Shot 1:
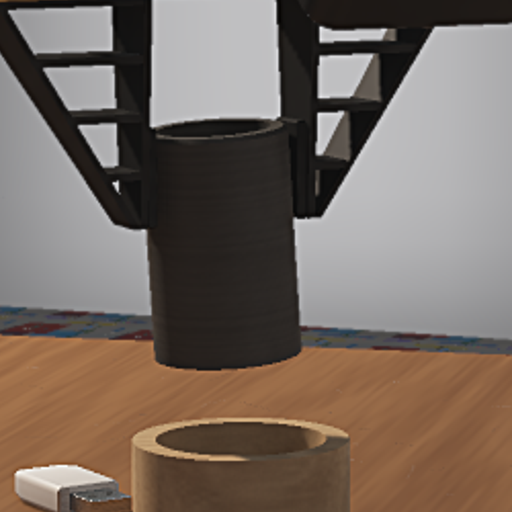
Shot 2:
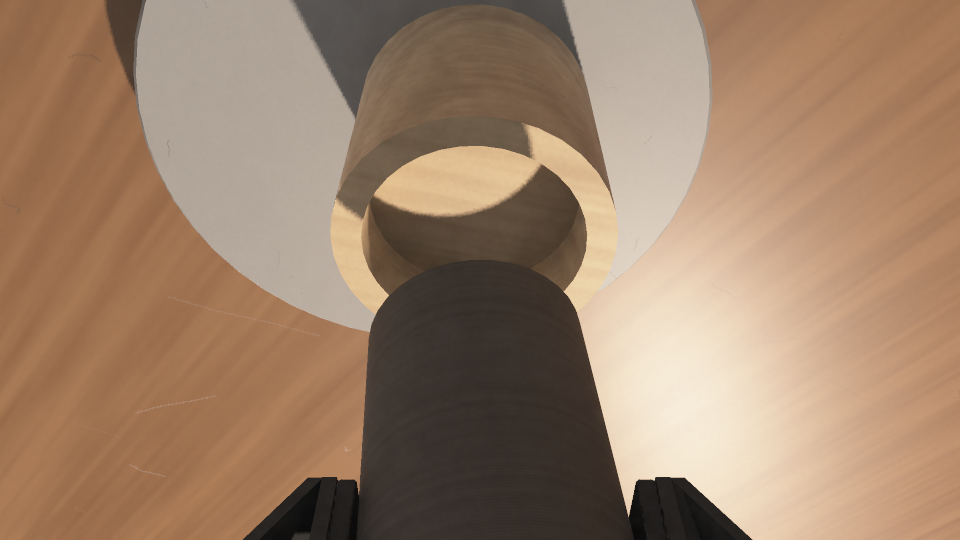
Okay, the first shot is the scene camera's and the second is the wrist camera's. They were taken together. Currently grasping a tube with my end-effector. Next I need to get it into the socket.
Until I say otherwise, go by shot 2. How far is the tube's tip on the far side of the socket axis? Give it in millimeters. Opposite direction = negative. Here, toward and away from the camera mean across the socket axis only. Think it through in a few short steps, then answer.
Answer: Shot 2: tip at [475, 344], socket at [474, 244]
Shot 1: tip at [228, 353], socket at [240, 438]
Let g be the gap along the axis, d the offset away from shot 2's camera, and s the offset to the right in shot 2
s ≈ 0.3 mm
In shot 2 it looks 14.4 mm out along the axis: 0.61 g + 0.8 d = 14.4
In shot 1 it looks 17.5 mm out along the axis: 0.98 g + 0.18 d - 0.08 s = 17.5
Solving: g = 16.9 mm, d = 5.1 mm
So: +5.1
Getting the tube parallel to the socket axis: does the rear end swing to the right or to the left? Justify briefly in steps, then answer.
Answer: Tip at [475, 344]
30 mm back along its center line: [492, 523]
If it were straight, that would be at [474, 527]
The difference has a component of 17.6 px to the right
At about 8.69 px/mm, that's 17.6 / 8.69 = 2.0 mm
Its rear end leans asin(2.0 / 30) = 4° that way, so its tip points to the left
So: Left
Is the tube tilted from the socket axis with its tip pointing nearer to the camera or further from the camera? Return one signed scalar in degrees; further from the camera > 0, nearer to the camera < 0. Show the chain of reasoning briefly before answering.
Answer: If it were straight, the tube would be seen about 44° from end-on
It's seen about 43° from end-on
Its rear end leans 44 - 43 = 1° nearer to the camera, so its tip points further from the camera
So: +1
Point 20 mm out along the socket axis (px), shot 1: [239, 342]
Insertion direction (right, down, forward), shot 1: [0.01, 1.00, 0.05]
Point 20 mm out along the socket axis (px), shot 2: [473, 332]
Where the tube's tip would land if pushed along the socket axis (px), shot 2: [476, 270]
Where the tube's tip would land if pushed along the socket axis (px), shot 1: [229, 434]
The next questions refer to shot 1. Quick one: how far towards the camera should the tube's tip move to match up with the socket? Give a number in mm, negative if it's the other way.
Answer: +4.7
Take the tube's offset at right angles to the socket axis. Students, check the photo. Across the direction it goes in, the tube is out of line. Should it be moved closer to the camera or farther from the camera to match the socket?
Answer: Closer
